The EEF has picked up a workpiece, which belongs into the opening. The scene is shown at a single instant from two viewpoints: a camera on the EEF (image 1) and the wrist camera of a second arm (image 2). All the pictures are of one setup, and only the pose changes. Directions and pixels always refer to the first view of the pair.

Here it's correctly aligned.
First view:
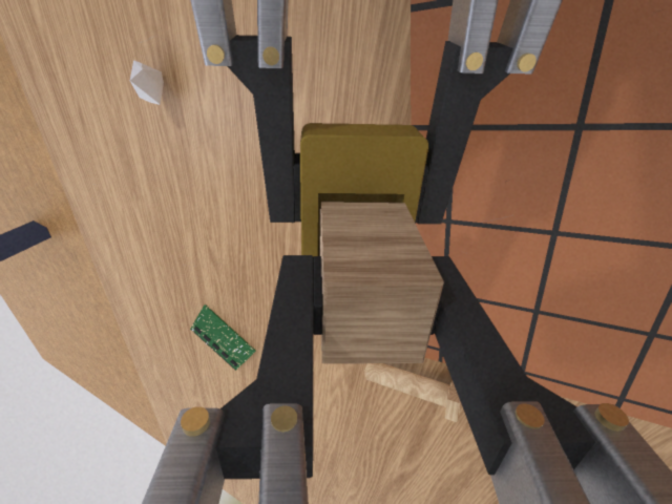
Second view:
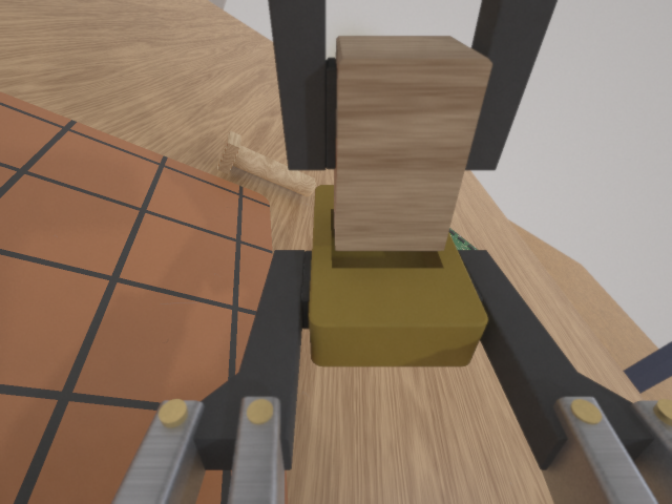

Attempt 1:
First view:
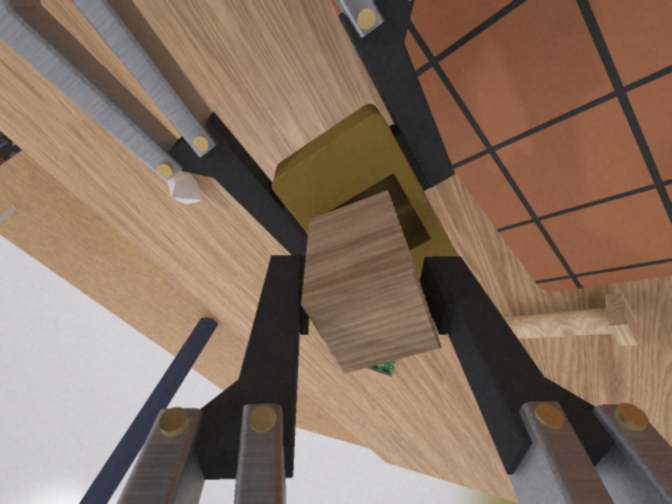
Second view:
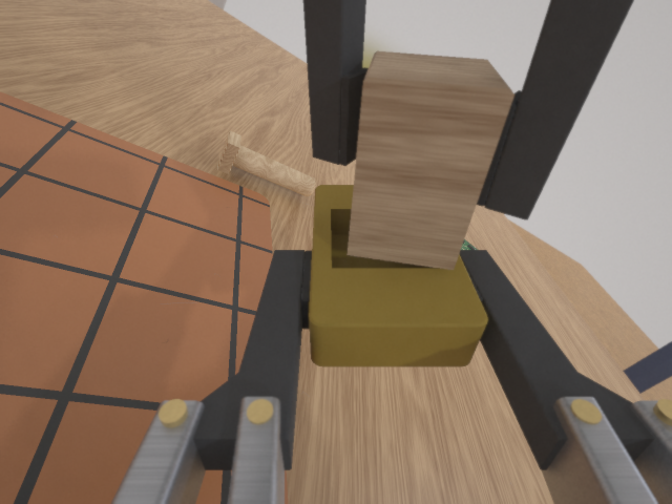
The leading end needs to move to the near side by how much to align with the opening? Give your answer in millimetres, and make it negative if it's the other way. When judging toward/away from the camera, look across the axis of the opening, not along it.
+1.4
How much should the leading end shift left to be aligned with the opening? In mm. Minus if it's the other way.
-5.3
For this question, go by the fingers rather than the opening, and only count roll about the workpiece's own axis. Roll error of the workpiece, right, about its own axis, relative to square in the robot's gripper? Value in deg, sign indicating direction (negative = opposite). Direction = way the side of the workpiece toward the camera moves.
-24.5
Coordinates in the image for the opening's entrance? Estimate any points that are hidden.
[375, 229]
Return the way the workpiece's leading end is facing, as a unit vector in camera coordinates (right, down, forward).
[0.01, -0.56, 0.83]

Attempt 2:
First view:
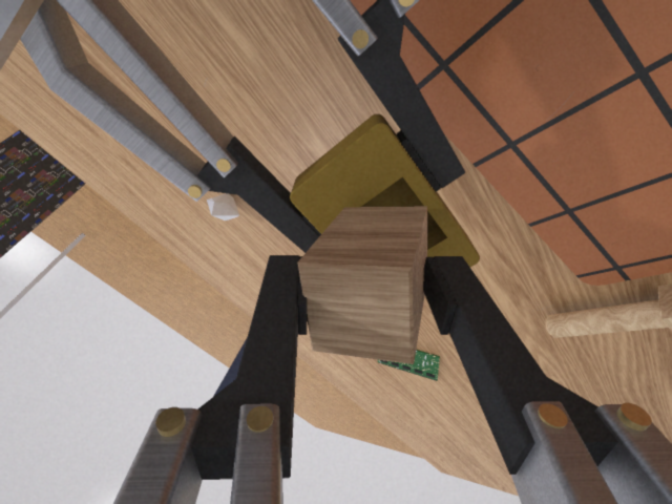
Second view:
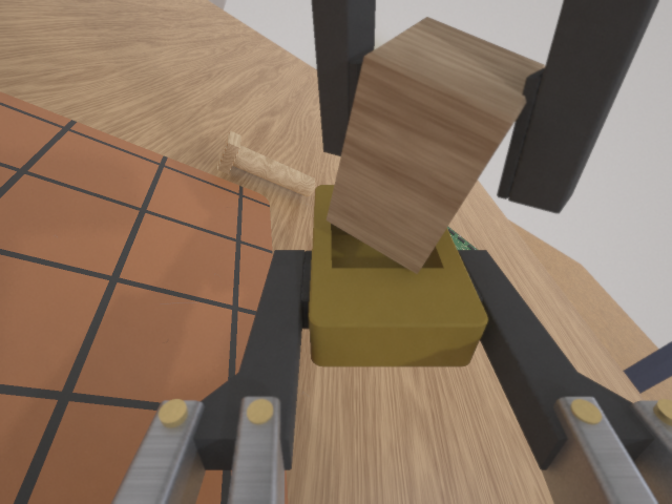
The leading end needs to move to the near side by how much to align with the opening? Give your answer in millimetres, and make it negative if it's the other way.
+1.2
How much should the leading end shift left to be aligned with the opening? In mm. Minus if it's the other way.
-2.4
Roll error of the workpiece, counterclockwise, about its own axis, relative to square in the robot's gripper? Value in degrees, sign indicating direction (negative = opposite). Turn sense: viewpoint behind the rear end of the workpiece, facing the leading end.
+8.2
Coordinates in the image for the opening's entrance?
[390, 231]
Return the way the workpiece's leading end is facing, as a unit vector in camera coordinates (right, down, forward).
[0.31, -0.43, 0.85]
